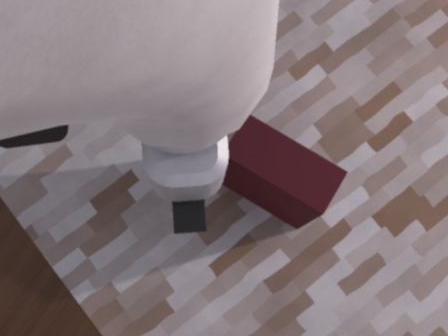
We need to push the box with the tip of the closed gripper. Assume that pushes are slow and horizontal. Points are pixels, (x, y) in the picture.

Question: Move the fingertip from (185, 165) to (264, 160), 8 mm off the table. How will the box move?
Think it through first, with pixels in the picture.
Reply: In the picture, it goes mostly right.
The center of mass is at (274, 176). Projected to the push's height, it's at (267, 186).
The push's line passes above the center of mass.
Pushing right, above the center of mass, turns it clockwise.
Answer: It slides, and turns clockwise by about 20° (seen from above).
